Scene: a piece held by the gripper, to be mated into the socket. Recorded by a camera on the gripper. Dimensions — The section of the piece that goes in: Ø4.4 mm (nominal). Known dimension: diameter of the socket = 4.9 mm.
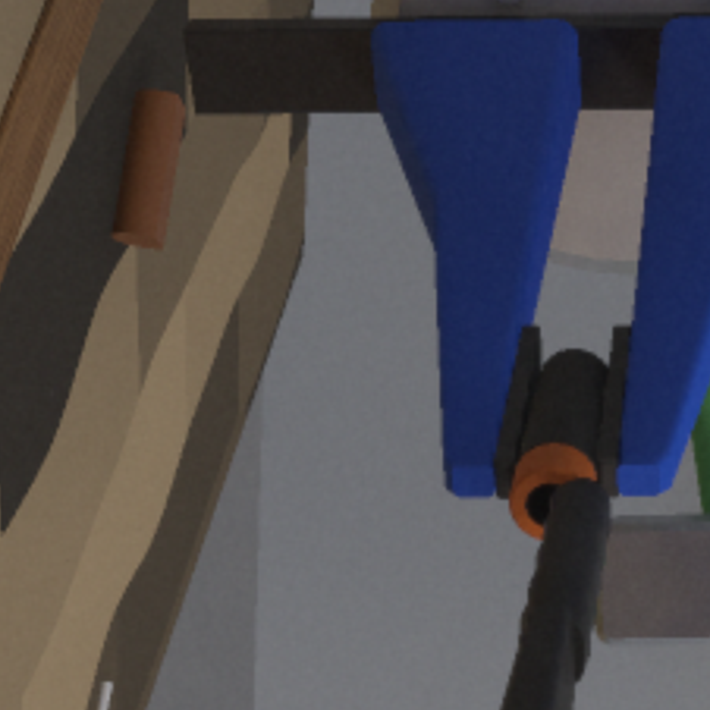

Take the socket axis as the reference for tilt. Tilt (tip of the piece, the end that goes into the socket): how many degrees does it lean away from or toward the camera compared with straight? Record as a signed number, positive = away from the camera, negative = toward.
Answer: 4°
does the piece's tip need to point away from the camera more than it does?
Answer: no
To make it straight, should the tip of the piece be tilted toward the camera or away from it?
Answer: The tip should be tilted 4° toward the camera.
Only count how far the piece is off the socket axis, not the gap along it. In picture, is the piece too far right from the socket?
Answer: Yes
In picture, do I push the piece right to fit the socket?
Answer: No
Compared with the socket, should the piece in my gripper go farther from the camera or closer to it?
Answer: It should go farther from the camera.
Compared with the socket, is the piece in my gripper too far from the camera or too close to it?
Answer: It's too close to the camera.
